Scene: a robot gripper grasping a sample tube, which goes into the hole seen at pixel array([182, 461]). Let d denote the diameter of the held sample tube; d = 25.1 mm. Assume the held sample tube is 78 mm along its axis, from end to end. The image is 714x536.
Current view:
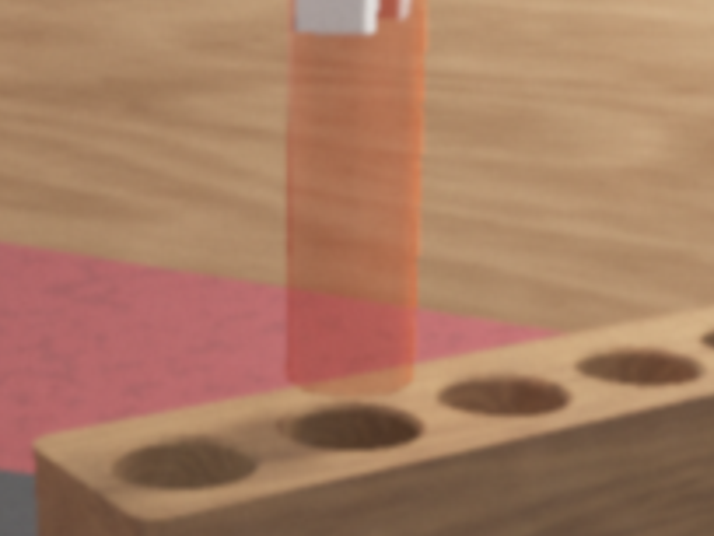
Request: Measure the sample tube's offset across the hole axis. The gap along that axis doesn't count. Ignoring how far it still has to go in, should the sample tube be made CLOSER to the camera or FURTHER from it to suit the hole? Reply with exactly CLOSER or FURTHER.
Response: CLOSER
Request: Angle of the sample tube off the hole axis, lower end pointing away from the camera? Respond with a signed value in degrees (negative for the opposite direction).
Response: -1
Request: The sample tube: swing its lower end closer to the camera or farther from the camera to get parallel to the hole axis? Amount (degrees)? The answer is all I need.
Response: farther, 1°
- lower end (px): [349, 380]
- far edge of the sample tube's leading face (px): [346, 364]
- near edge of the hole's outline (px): [178, 488]
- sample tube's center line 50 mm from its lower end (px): [354, 125]
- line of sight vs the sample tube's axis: 73°
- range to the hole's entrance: 31.5 cm
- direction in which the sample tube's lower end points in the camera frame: [0.01, 0.94, 0.34]
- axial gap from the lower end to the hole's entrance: 8.9 mm
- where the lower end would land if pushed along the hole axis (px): [348, 423]
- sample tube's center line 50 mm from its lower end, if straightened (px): [356, 126]
